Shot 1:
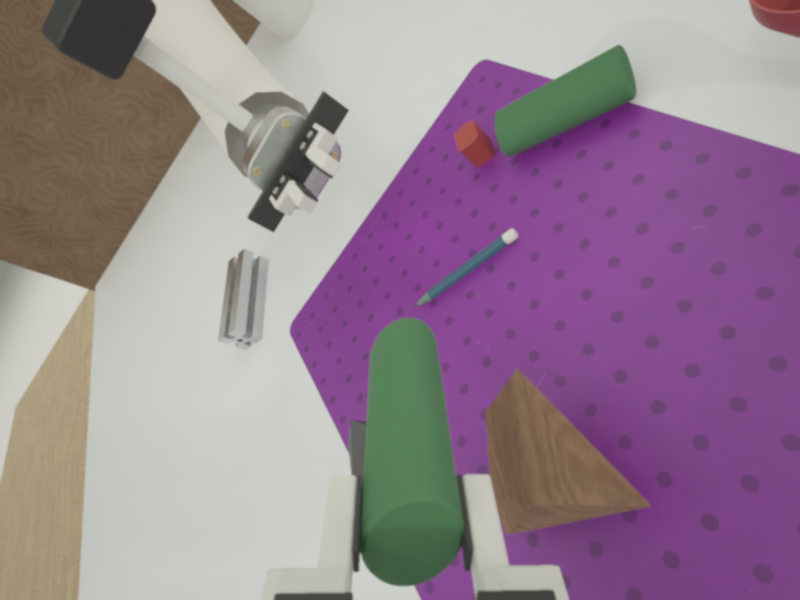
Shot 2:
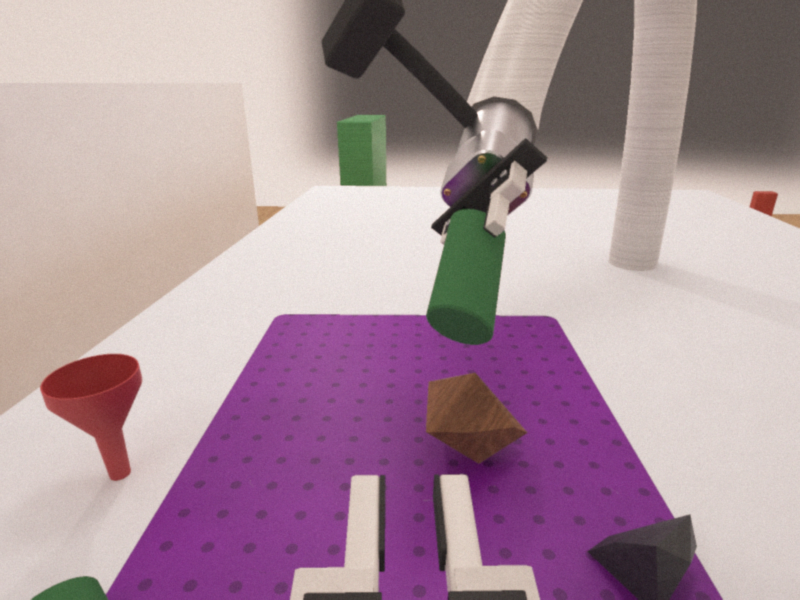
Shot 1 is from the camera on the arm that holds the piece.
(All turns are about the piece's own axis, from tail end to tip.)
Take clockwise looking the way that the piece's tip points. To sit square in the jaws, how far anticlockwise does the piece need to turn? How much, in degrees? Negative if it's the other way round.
11
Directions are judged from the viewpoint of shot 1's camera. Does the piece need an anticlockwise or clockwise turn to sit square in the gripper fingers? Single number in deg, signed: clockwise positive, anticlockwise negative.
-11
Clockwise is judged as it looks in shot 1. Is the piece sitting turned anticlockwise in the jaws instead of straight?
No
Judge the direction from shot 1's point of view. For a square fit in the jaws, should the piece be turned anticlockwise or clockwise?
Anticlockwise
